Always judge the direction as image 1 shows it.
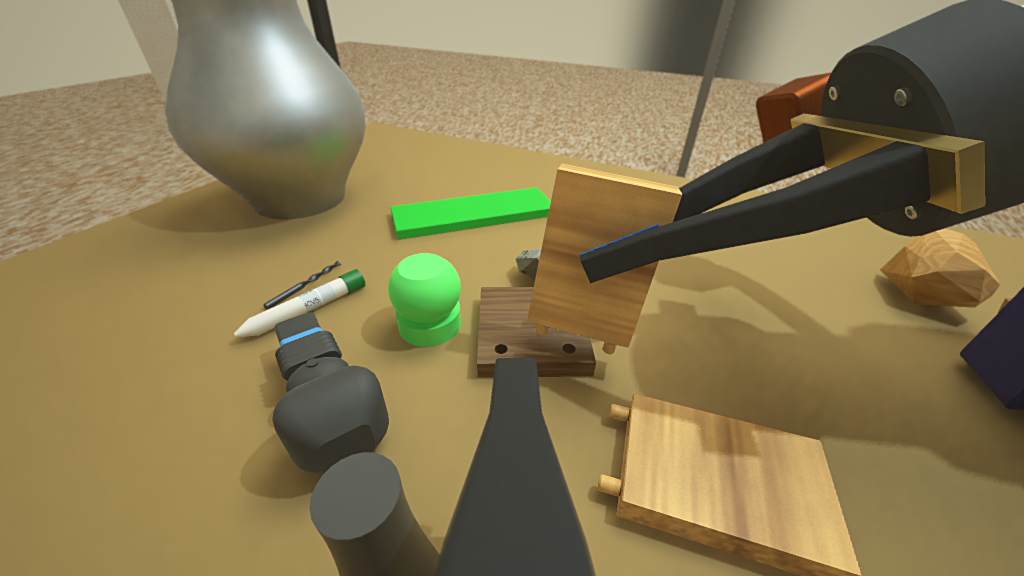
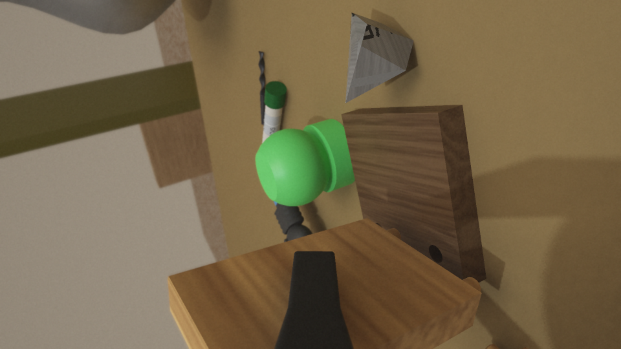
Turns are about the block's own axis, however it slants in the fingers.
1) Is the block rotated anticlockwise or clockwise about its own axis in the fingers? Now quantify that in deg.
7 degrees clockwise
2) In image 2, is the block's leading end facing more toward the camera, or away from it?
away
